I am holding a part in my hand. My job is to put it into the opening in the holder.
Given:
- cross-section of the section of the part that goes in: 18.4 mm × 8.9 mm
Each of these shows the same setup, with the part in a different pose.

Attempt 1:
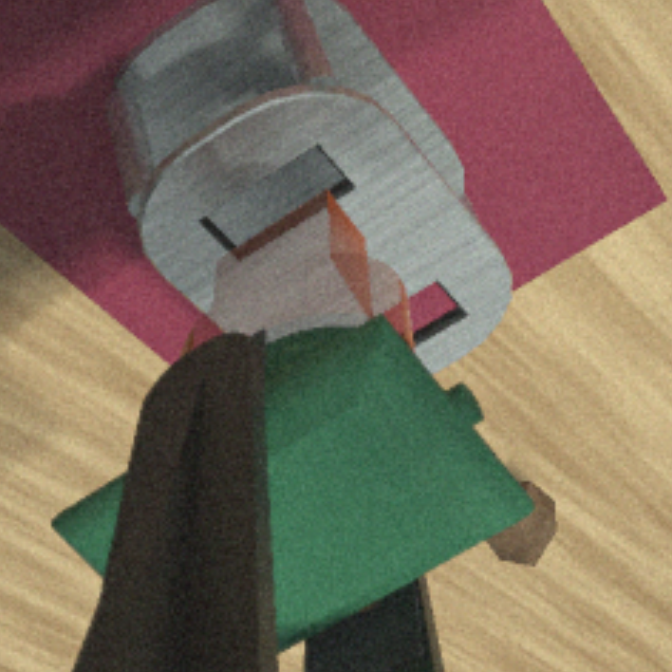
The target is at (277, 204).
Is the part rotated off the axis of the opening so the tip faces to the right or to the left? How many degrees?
8.0° right

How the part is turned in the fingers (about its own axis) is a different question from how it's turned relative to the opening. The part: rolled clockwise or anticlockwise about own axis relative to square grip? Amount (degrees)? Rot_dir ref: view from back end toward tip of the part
1.8° anticlockwise

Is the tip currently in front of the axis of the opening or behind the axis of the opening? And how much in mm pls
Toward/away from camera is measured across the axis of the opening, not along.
0 mm
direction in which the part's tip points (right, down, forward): [0.00, -0.52, 0.85]

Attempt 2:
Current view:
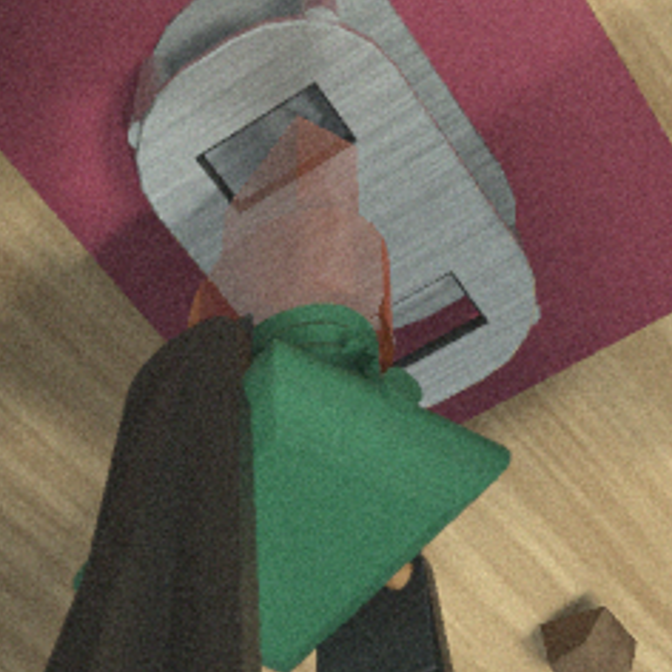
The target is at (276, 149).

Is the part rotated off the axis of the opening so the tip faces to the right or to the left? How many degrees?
0.6° right

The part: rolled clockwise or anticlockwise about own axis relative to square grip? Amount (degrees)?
22.9° anticlockwise

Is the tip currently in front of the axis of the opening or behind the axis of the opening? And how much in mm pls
1 mm in front
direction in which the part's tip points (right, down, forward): [0.01, -0.69, 0.73]

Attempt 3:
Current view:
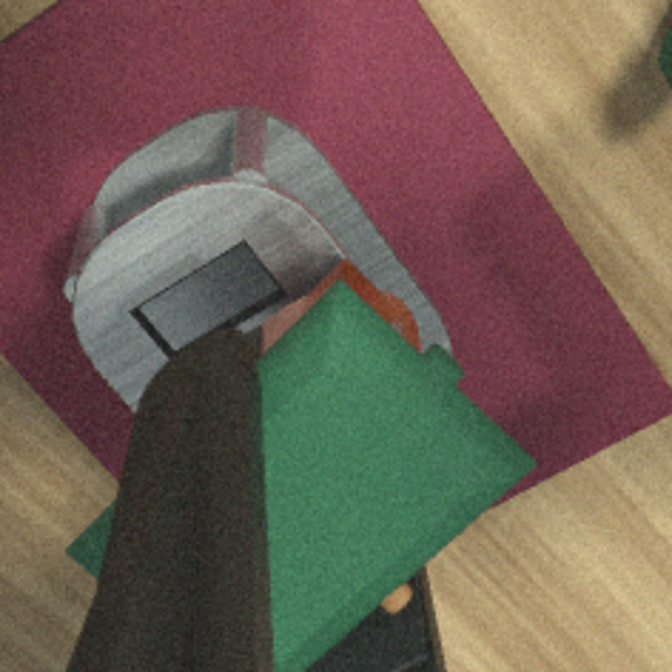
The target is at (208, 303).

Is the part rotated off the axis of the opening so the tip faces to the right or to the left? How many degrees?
4.1° right

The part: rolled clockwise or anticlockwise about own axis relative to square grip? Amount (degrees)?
12.4° anticlockwise

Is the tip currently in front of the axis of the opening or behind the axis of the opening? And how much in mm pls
0 mm
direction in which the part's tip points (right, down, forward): [0.07, -0.34, 0.94]
